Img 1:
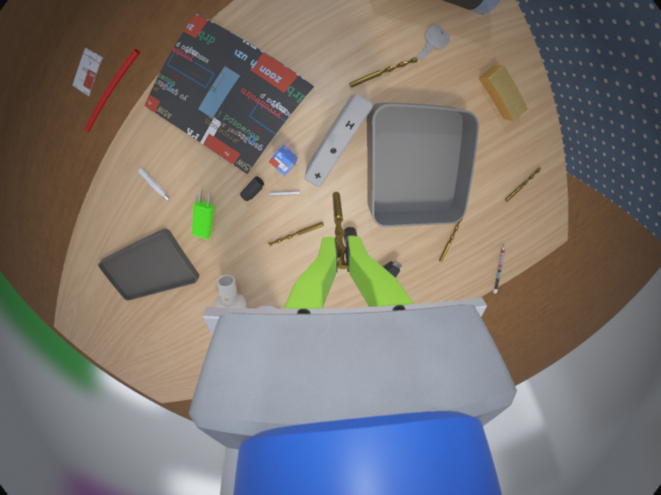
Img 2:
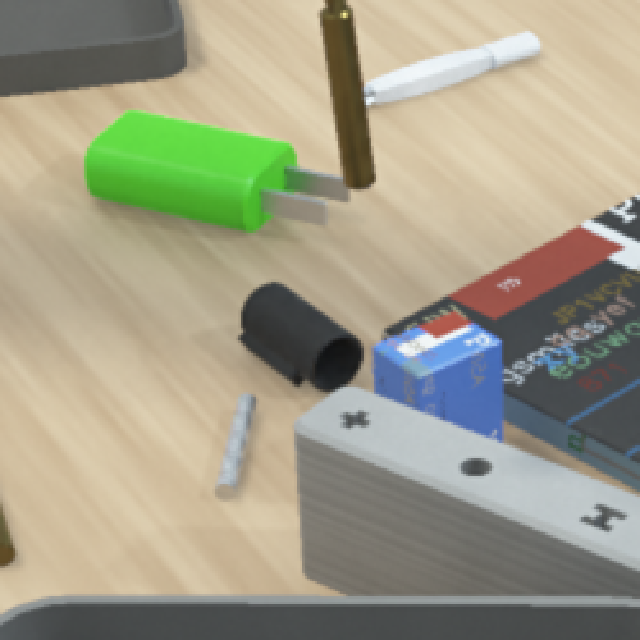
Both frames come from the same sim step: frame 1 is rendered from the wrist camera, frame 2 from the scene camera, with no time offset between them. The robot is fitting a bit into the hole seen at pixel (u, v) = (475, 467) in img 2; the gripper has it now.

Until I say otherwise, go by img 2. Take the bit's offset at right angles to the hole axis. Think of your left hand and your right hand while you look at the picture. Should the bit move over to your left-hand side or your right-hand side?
It should move over to the right-hand side.

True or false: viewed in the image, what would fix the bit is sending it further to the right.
True

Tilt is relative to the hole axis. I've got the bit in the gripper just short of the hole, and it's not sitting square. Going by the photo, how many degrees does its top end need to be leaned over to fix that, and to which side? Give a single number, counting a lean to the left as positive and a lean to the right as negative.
-5°

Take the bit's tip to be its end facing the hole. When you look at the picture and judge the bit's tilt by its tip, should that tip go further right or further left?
The tip should go further left.

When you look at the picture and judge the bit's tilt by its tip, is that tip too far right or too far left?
The tip is too far right.

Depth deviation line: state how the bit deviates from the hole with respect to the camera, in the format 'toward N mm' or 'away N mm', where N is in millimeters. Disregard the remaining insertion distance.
away 3 mm
